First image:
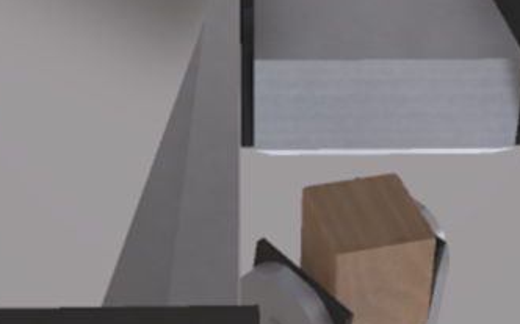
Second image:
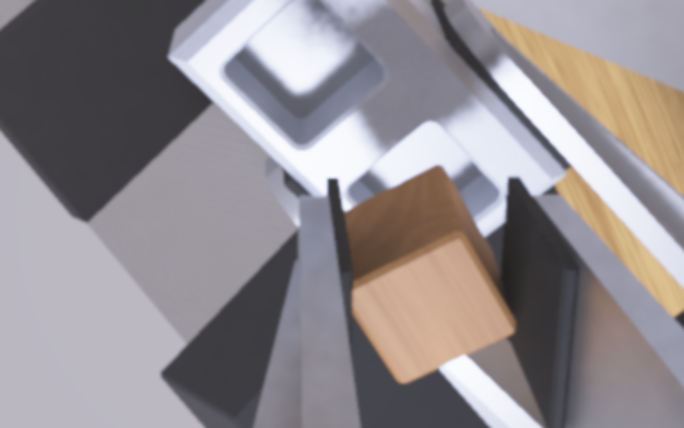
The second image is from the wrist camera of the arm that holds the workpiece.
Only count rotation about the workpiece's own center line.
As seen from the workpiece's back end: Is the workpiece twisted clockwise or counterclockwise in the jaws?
counterclockwise
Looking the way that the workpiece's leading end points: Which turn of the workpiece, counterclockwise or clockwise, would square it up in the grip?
clockwise
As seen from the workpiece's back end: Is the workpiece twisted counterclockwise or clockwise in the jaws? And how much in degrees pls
counterclockwise, 30.1°
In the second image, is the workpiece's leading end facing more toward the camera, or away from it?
away
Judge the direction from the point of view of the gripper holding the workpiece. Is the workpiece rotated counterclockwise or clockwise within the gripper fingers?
counterclockwise
